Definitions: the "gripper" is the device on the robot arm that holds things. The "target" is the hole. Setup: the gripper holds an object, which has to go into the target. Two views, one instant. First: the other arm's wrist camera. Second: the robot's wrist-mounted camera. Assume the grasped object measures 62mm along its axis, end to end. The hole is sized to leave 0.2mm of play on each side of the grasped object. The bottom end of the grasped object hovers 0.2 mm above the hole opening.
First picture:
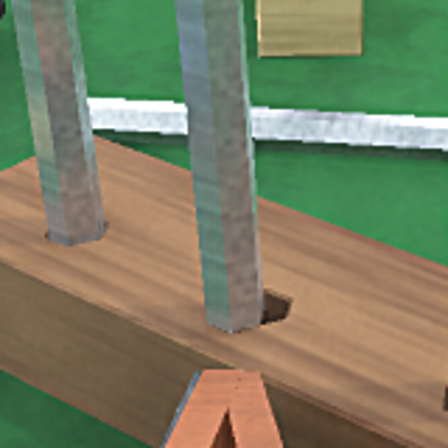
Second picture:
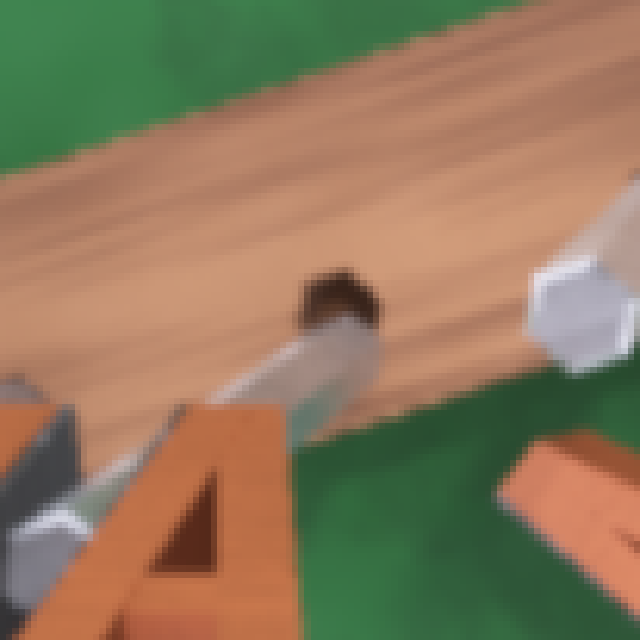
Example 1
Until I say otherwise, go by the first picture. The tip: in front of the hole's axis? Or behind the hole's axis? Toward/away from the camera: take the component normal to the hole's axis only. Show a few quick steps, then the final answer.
The first picture: tip at (236, 318), hole at (260, 306)
The second picture: tip at (347, 353), hole at (338, 312)
Let g be the gap along the axis, d the offset away from the first picture's camera, and s the offset to the right in the first picture
s ≈ -2.3 mm
In the first picture it looks -0.9 mm out along the axis: 0.84 g + 0.54 d + 0.01 s = -0.9
In the second picture it looks 2.8 mm across the axis (down is positive): -0.87 d - 0.49 s = 2.8
Solving: g = 0.2 mm, d = -1.9 mm
Answer: In front
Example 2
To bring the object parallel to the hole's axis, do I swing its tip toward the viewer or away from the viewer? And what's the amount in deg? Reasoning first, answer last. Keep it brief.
If it were straight, the object would be seen about 57° from end-on
It's seen about 57° from end-on
Its back end leans 57 - 57 = 0°
Answer: 0 degrees
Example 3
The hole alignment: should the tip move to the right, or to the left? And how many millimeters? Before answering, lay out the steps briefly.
Tip at (236, 318), hole at (260, 306)
Gap along the axis ≈ 0.2 mm
Pushed straight in, it lands at (236, 319)
Its miss has a component of 24.8 px to the left
Scale that way ≈ 10.63 px/mm
Offset = 24.8 / 10.63 = 2.3 mm
Answer: Right, 2.3 mm
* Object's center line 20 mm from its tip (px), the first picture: (219, 127)
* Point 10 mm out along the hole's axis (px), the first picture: (253, 216)
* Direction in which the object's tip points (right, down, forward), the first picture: [-0.02, 0.85, 0.52]
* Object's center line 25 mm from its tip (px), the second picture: (260, 419)
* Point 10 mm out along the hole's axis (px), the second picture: (306, 334)
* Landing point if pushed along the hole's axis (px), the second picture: (347, 352)
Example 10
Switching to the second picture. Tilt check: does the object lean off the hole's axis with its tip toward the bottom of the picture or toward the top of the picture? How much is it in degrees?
0 degrees
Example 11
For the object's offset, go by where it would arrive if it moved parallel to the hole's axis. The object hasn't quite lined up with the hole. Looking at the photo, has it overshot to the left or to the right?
It has overshot to the right.
